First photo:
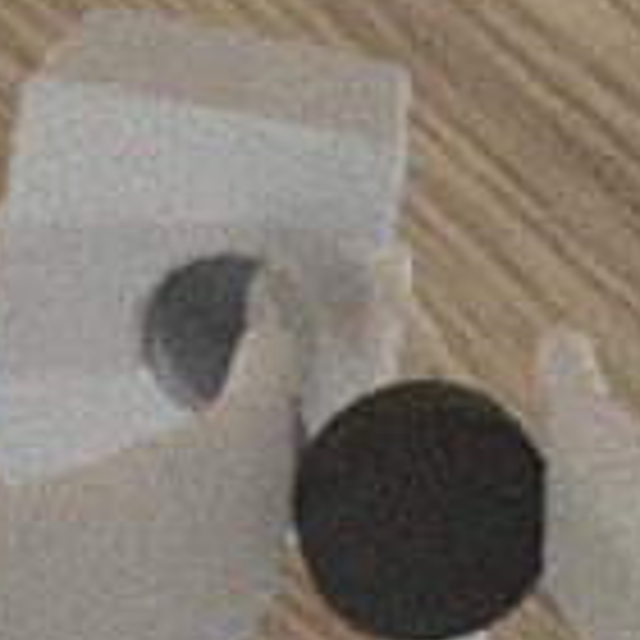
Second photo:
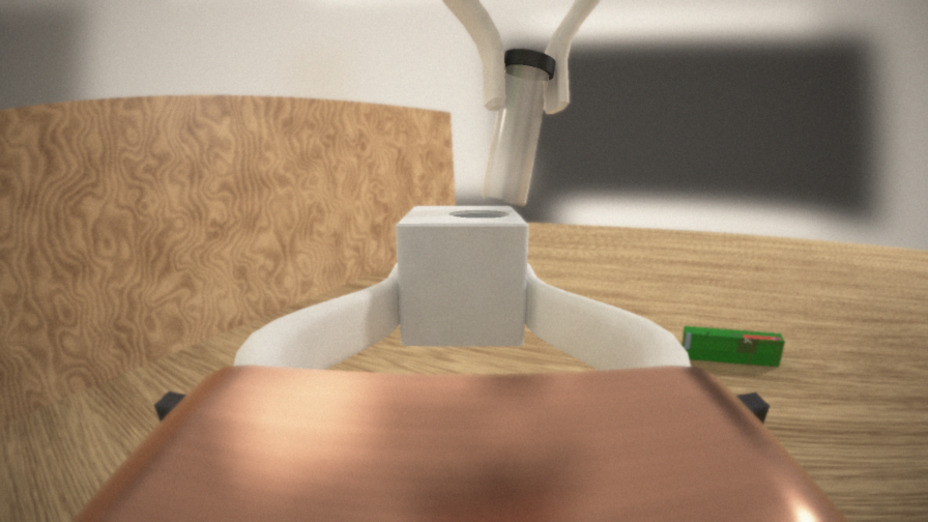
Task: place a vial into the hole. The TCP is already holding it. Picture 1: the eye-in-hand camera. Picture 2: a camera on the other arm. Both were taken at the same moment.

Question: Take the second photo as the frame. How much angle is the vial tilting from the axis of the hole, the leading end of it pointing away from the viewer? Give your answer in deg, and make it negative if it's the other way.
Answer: -5
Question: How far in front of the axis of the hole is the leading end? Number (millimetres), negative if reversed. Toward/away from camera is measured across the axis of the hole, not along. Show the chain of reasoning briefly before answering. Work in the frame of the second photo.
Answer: The second photo: leading end at (503, 201), hole at (479, 213)
The first photo: leading end at (324, 305), hole at (229, 344)
Let g be the gap along the axis, d the offset away from the second photo's camera, and s the offset to the right in the second photo
s ≈ 8.1 mm
In the second photo it looks 4.3 mm out along the axis: 0.99 g + 0.13 d = 4.3
In the first photo it looks -6.1 mm out along the axis: 0.37 g - 0.93 d - 0.02 s = -6.1
Solving: g = 3.3 mm, d = 7.7 mm
Answer: -7.7
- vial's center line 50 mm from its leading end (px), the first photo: (423, 511)
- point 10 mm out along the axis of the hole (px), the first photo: (219, 381)
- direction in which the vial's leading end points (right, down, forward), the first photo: [-0.21, -0.29, 0.93]
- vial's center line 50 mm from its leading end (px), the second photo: (528, 66)
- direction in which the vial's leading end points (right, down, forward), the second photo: [-0.18, 0.97, 0.17]
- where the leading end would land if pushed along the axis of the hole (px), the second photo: (503, 211)
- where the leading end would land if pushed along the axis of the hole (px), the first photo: (326, 294)
